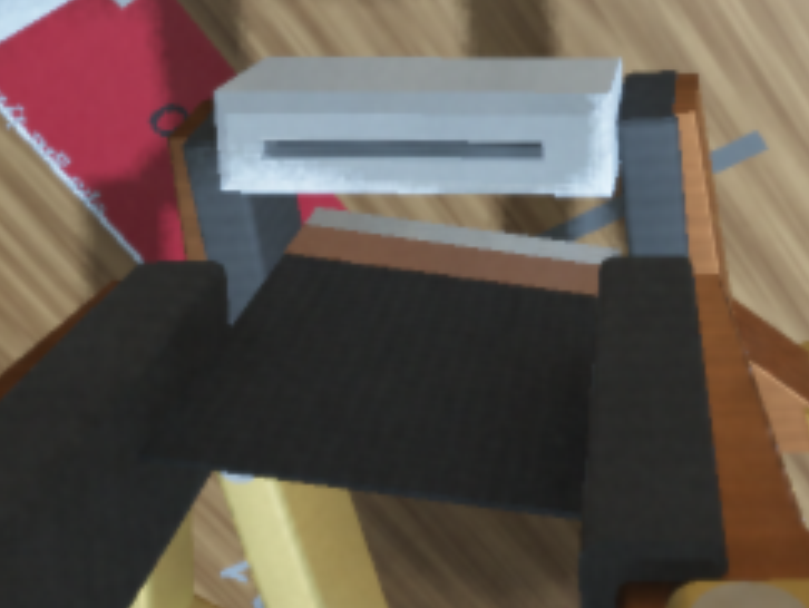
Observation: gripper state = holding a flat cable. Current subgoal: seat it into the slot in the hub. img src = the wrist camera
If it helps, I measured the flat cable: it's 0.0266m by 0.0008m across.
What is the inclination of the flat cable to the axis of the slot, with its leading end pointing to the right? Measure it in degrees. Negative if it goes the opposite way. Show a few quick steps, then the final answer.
Leading end at [468, 232]
30 mm back along its center line: [403, 411]
If it were straight, that would be at [373, 412]
The difference has a component of 30.4 px to the right
At about 15.72 px/mm, that's 30.4 / 15.72 = 1.9 mm
Its rear end leans asin(1.9 / 30) = 4° that way, so its leading end points to the left
Final answer: -4
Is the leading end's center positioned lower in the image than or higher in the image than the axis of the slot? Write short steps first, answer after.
Leading end at [468, 232], slot at [401, 149]
Gap along the axis ≈ 12.1 mm
Pushed straight in, it lands at [493, 185]
Its miss has a component of 33.6 px toward the bottom of the picture
Scale that way ≈ 9.91 px/mm
Offset = 33.6 / 9.91 = 3.4 mm
Final answer: Lower
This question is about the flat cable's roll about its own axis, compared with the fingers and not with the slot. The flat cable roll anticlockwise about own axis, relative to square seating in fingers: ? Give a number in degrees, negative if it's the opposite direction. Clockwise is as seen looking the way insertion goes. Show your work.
Across its leading end, its midline runs from [320, 211] to [615, 252]
Square in the fingers, that would run from [319, 234] to [616, 230]
So it's rolled about 9° clockwise
Final answer: -9
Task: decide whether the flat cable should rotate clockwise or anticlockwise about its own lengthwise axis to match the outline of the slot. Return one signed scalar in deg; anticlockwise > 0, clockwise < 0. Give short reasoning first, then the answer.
Across its leading end, its midline runs from [320, 211] to [615, 252]
Matched to the slot, that would run from [319, 234] to [616, 230]
So it's rolled about 9° clockwise
Final answer: 9
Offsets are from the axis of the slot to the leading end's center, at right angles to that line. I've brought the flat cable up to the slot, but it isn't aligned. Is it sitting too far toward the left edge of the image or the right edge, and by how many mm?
The right edge, 8.9 mm
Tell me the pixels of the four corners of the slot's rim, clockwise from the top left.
[262, 140], [541, 142], [542, 159], [263, 157]
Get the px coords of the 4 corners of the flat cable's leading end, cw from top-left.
[320, 207], [616, 248], [614, 257], [319, 216]
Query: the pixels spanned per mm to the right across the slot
10.2
